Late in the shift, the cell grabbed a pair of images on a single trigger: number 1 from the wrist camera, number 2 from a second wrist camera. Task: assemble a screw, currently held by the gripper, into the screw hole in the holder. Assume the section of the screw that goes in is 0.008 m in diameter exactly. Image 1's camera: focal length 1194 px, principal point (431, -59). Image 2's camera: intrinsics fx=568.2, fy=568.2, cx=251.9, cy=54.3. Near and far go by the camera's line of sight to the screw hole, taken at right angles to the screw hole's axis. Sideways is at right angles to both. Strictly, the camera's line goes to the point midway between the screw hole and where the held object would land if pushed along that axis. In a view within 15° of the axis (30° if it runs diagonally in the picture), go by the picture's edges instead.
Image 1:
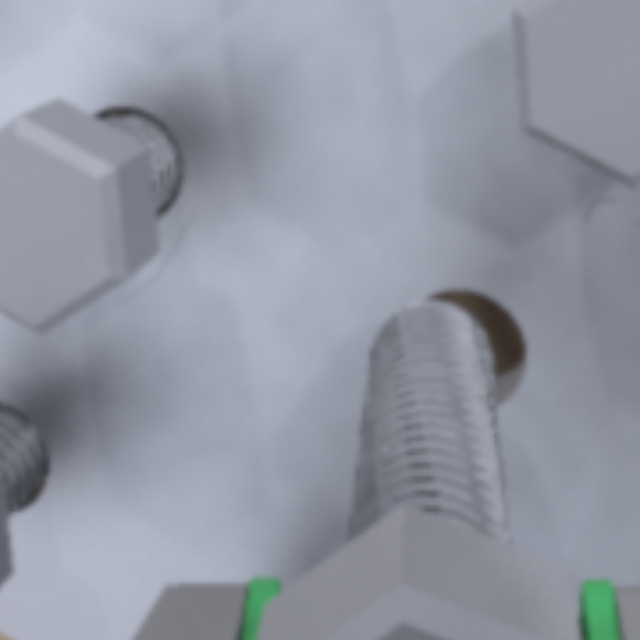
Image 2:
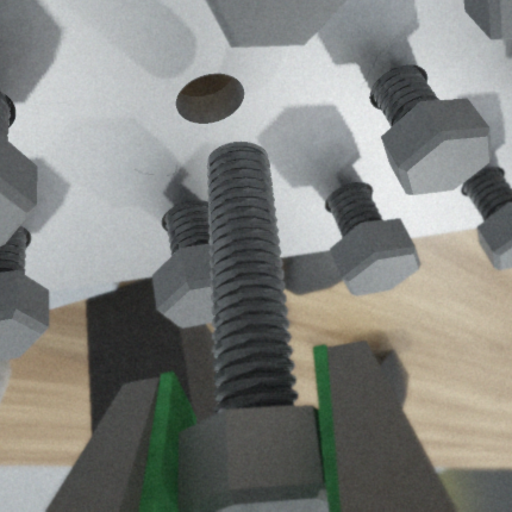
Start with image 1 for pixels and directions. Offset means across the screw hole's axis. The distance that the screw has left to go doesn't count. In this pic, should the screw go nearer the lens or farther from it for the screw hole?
Farther

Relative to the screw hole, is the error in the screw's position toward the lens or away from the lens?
Toward the lens

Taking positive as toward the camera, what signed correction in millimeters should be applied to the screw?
-3 mm

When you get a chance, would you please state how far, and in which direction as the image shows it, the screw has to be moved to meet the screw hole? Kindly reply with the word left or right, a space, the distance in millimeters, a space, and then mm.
right 2 mm

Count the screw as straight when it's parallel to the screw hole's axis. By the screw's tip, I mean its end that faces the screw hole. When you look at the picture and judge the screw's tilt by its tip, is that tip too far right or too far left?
The tip is too far left.

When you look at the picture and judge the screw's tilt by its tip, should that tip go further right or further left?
The tip should go further right.
